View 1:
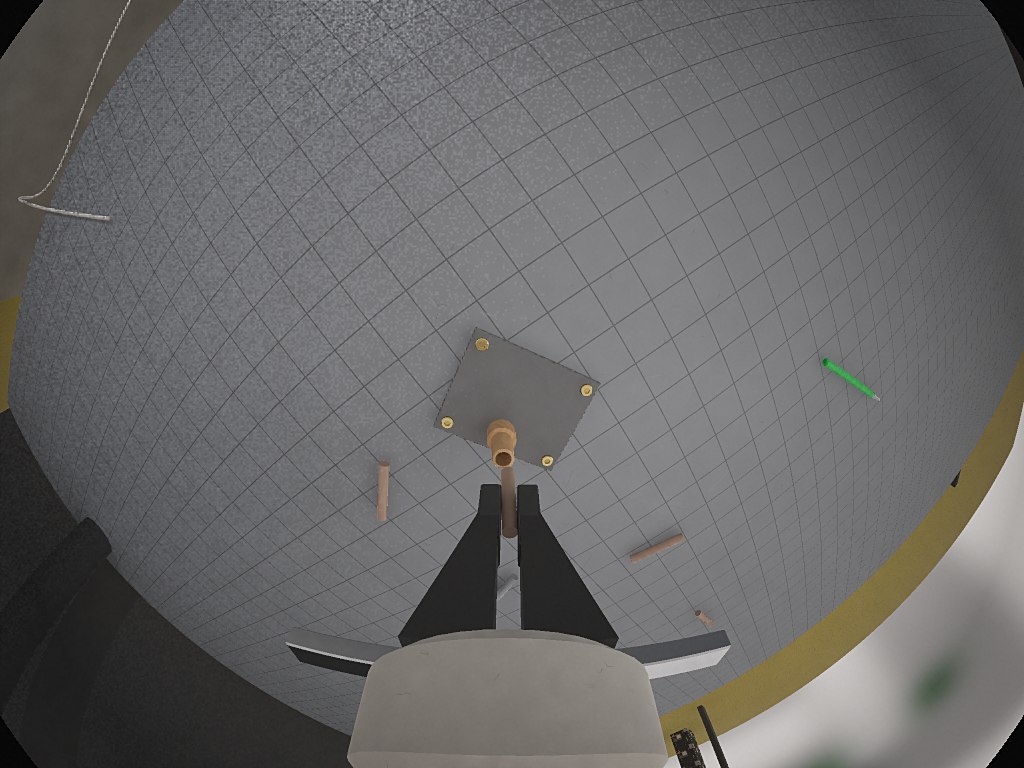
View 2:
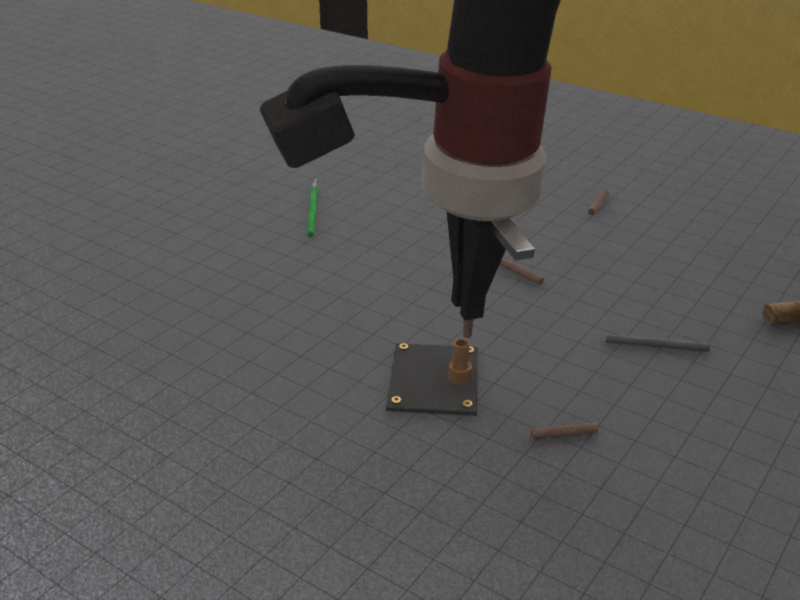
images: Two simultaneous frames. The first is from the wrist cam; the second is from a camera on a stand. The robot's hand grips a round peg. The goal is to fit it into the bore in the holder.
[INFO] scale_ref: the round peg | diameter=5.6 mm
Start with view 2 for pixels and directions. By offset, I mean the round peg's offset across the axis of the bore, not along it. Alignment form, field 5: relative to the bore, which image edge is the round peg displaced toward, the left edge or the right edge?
Right edge

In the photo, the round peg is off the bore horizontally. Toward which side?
The right side

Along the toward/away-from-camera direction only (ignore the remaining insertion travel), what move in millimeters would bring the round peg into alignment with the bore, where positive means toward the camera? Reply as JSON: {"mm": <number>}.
{"mm": 3}
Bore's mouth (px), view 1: [503, 459]
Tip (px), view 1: [507, 472]
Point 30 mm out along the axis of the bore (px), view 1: [507, 502]
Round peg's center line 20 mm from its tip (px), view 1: [508, 501]
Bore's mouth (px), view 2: [461, 343]
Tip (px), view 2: [467, 334]
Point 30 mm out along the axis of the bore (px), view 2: [463, 299]
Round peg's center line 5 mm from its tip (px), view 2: [467, 328]
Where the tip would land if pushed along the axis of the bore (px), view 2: [466, 340]
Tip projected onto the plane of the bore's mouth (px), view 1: [507, 467]

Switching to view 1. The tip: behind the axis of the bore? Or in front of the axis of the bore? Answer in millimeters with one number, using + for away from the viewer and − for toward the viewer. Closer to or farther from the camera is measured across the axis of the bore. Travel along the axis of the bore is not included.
4

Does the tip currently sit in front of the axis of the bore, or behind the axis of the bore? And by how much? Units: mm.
4 mm behind

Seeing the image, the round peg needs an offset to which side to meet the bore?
The left
